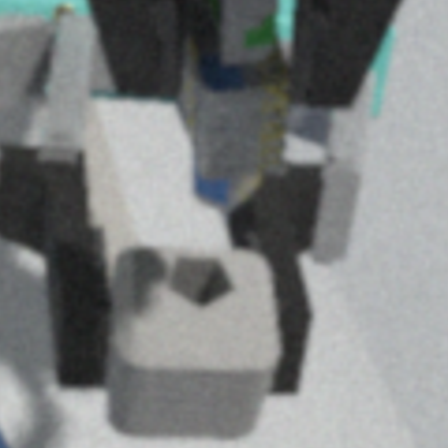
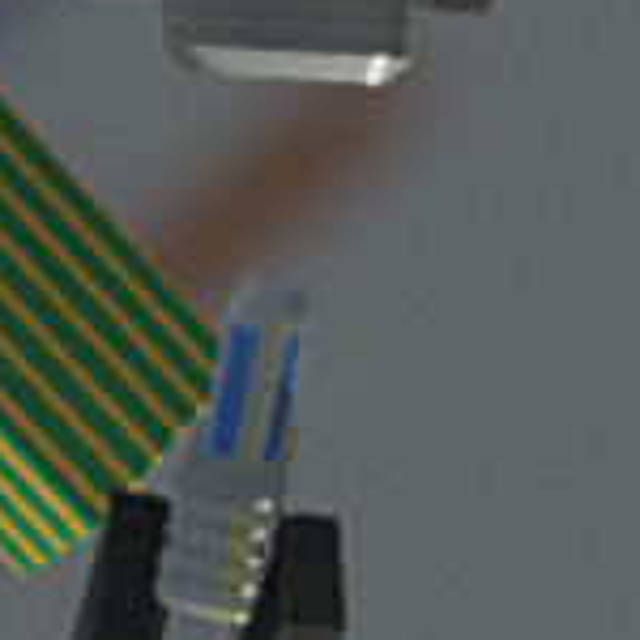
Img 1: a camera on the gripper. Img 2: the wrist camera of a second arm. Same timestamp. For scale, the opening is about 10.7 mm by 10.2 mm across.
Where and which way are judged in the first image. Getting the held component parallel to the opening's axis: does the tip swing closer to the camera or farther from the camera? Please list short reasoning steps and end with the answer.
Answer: If it were straight, the held component would be seen about 45° from end-on
It's seen about 34° from end-on
Its rear end leans 45 - 34 = 11° closer to the camera, so its tip points farther from the camera
=> Closer
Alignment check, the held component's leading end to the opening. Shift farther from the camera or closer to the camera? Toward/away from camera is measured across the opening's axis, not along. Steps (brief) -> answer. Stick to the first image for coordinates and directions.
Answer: The first image: tip at [222, 196], opening at [199, 279]
The second image: tip at [275, 282], opening at [288, 75]
Let g be the gap along the axis, d the offset away from the first image's camera, and s the offset to the right in the first image
s ≈ 0.6 mm
In the first image it looks 11.9 mm out along the axis: 0.66 g + 0.76 d = 11.9
In the second image it looks 21.7 mm out along the axis: 1.0 g + 0.04 d - 0.01 s = 21.7
Solving: g = 21.8 mm, d = -3.3 mm
=> Farther
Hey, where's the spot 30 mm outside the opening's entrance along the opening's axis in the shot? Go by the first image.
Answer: [230, 136]
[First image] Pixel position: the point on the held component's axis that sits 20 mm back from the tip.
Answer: [227, 104]
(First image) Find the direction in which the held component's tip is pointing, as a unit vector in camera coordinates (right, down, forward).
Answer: [-0.06, 0.46, 0.88]
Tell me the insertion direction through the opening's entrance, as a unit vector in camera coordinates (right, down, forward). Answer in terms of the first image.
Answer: [-0.17, 0.60, 0.78]
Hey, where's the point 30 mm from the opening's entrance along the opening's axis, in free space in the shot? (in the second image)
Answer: [271, 365]
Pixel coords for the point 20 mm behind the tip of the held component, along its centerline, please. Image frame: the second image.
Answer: [240, 451]
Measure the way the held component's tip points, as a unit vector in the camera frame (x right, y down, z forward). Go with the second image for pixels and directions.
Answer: [0.19, -0.93, -0.32]
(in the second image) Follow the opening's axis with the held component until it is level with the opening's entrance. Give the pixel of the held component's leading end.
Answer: [287, 73]
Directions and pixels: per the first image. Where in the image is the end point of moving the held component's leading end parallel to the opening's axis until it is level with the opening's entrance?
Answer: [200, 296]
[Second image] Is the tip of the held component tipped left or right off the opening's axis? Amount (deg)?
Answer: 8 degrees right
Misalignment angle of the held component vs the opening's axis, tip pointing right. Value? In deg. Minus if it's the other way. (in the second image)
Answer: 8
